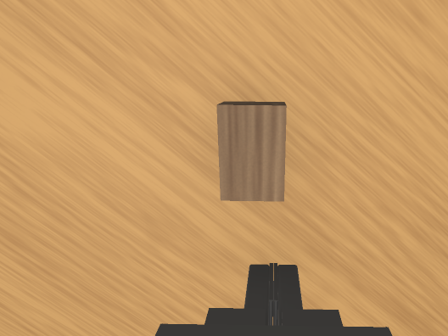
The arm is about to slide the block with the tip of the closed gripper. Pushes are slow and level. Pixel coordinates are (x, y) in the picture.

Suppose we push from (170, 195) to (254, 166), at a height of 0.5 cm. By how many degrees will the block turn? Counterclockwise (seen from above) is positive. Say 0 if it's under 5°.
32

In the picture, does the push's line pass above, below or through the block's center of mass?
Below it

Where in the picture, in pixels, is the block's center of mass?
(253, 149)
